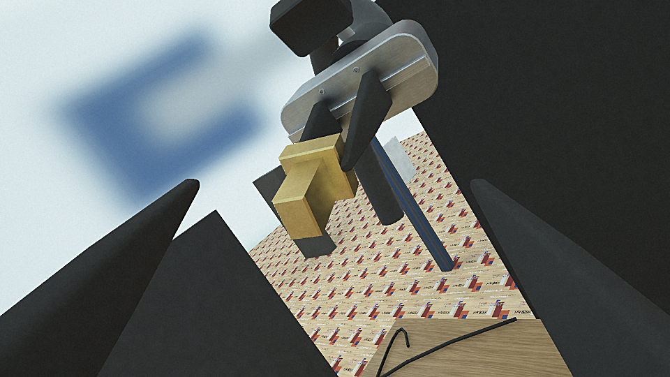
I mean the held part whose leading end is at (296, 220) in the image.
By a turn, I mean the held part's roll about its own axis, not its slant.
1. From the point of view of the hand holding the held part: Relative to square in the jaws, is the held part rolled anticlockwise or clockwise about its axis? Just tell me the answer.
Anticlockwise
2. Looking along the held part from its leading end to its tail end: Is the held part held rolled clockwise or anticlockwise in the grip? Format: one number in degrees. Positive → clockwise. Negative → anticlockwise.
15
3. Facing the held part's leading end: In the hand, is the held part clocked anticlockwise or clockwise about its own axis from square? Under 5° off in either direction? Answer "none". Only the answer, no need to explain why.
Clockwise
